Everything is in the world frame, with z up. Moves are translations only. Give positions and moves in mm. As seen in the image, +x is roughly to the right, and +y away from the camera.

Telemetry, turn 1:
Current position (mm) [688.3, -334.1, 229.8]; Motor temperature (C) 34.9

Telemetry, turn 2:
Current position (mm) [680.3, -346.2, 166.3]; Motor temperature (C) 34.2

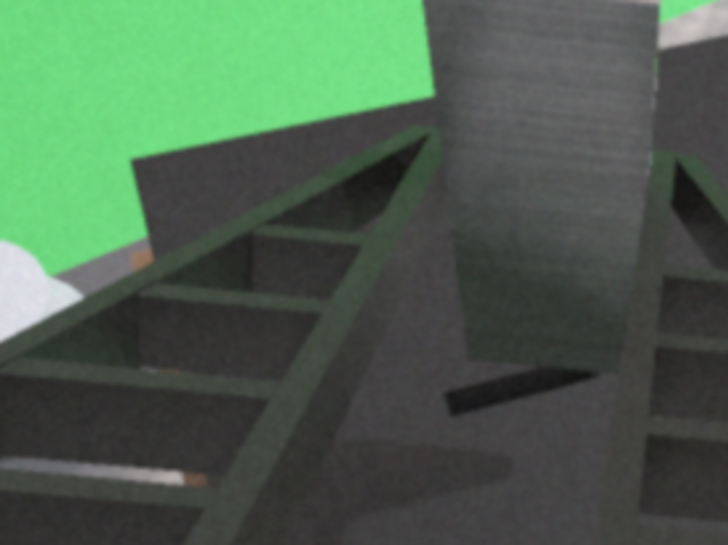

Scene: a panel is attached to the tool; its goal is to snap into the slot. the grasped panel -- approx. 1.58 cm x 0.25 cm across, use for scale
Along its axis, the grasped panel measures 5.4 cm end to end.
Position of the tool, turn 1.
[688.3, -334.1, 229.8]

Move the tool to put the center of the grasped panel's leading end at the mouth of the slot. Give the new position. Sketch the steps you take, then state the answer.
Now at [680.3, -346.2, 166.3]
Move by [-3.5, 4.6, -15.6]
x: 680.3 - 3.5 = 676.8
y: -346.2 + 4.6 = -341.6
z: 166.3 - 15.6 = 150.7
Answer: [676.8, -341.6, 150.7]

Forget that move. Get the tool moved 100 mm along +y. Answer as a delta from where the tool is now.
[0.0, 100.0, 0.0]
